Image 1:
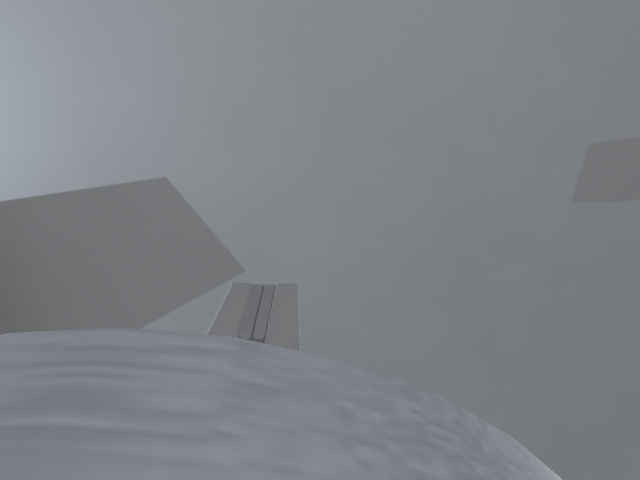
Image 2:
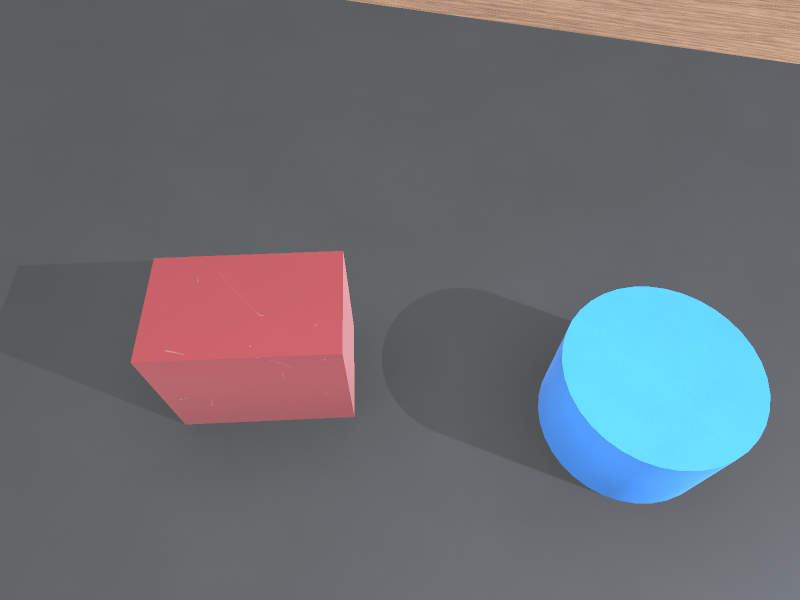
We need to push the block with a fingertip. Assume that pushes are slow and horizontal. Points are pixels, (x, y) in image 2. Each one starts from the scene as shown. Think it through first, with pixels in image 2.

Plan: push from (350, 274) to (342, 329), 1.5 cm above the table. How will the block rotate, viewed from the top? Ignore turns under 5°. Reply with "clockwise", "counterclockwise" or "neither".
Center of mass: (260, 342)
Looking along the push, its line passes 2.7 cm left of the center of mass.
Pushing on the left turns it clockwise.
Answer: clockwise

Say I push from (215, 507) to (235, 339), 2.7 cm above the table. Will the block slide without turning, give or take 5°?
Center of mass: (260, 342)
Looking along the push, its line passes 0.9 cm left of the center of mass.
Pushing on the left turns it clockwise.
Answer: No.
